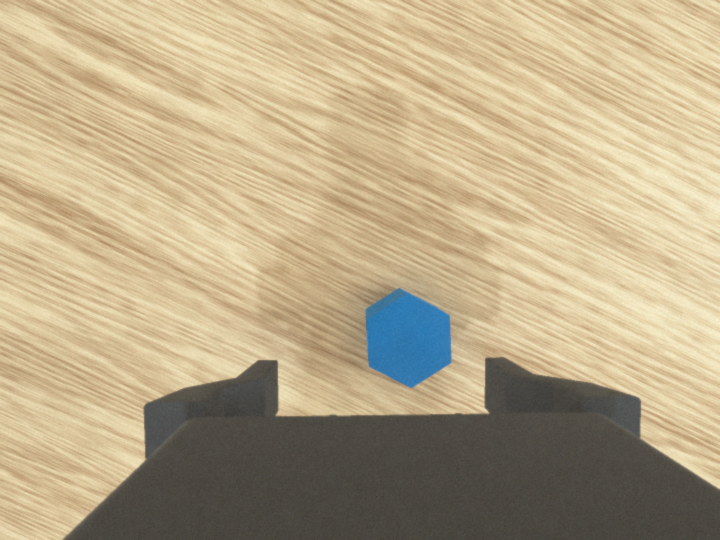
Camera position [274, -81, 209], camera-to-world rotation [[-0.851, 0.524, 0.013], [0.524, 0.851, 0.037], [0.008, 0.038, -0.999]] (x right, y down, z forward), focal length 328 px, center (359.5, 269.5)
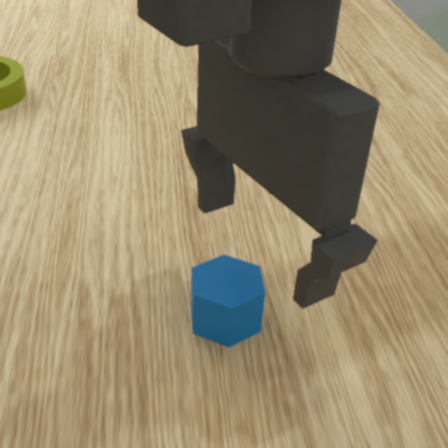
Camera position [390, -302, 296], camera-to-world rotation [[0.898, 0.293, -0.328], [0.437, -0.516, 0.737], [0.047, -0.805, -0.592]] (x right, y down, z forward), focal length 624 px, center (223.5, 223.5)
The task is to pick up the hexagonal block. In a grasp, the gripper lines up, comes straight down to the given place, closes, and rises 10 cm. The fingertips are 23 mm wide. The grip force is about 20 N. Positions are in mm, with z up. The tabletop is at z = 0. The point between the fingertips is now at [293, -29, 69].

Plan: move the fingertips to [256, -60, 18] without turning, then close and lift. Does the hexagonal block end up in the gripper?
No
